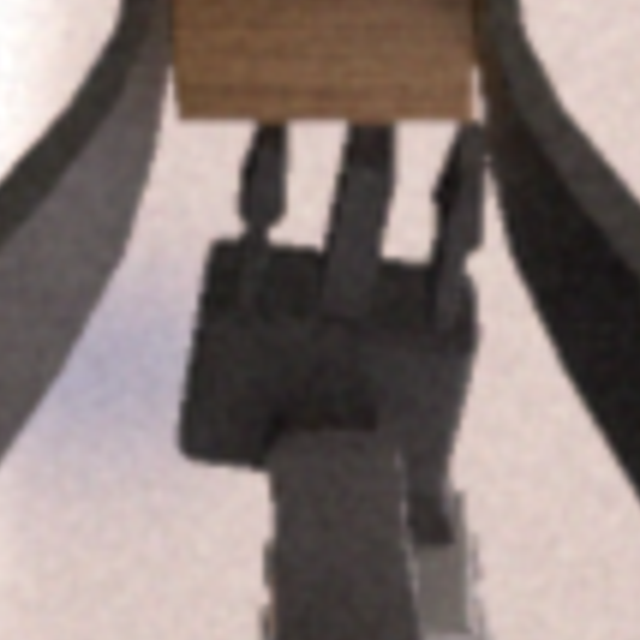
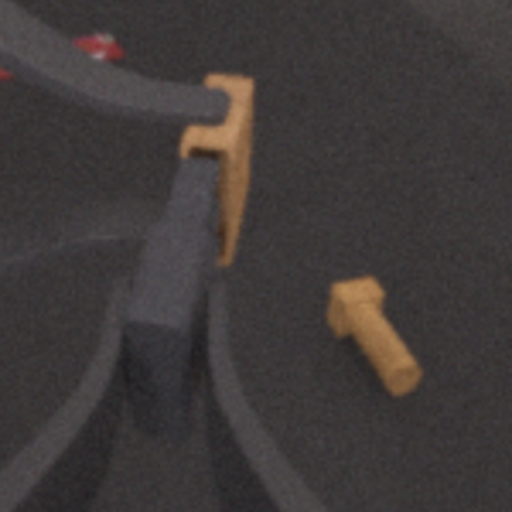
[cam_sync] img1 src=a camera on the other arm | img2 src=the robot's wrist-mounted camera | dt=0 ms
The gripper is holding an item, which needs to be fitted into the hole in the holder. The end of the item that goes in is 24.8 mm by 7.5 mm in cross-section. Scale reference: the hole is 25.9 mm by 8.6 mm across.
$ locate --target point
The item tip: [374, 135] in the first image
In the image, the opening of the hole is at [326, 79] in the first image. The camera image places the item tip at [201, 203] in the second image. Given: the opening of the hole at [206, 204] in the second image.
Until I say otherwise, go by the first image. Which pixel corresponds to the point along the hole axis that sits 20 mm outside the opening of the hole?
[328, 242]
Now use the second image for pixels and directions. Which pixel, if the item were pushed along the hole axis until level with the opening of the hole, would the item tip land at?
[207, 184]
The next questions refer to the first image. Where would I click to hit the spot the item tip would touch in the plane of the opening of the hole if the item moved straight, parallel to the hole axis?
[374, 79]
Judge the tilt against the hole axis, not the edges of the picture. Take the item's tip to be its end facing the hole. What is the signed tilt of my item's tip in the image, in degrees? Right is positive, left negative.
10°
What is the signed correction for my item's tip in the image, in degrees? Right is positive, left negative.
-10°
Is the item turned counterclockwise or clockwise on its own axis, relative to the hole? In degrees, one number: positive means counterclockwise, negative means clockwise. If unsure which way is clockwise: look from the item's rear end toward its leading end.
0
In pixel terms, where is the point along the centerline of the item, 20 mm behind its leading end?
[341, 292]
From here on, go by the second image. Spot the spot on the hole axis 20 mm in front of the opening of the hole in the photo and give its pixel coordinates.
[188, 266]
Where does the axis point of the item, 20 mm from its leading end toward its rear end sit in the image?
[181, 283]
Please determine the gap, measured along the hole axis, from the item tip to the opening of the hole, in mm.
6.7
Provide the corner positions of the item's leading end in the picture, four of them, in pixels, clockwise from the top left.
[181, 156], [220, 160], [220, 247], [184, 242]
